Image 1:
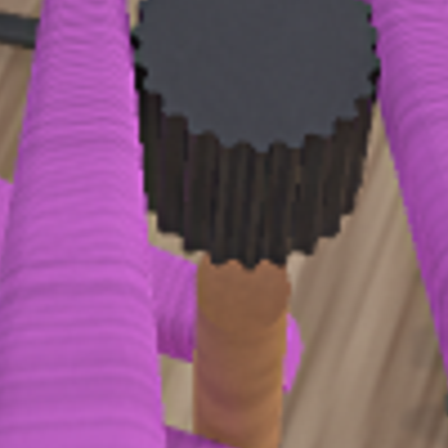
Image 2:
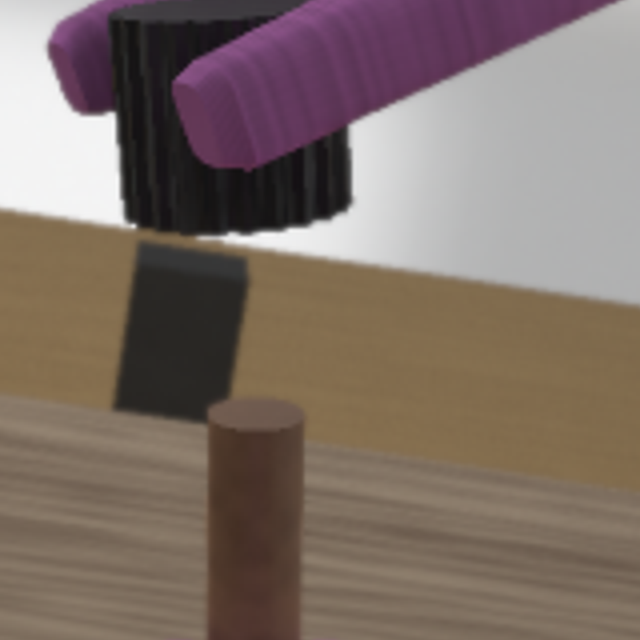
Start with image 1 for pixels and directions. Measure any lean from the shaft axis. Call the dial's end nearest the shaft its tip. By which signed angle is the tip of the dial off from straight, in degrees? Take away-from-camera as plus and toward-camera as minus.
-3°

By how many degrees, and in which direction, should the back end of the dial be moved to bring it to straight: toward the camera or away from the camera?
3°, toward the camera

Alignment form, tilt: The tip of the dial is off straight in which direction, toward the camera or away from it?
The tip is off straight by 3° toward the camera.

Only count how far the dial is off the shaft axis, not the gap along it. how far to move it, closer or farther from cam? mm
closer, 1.7 mm

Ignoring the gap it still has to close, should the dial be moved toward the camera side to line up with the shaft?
Yes
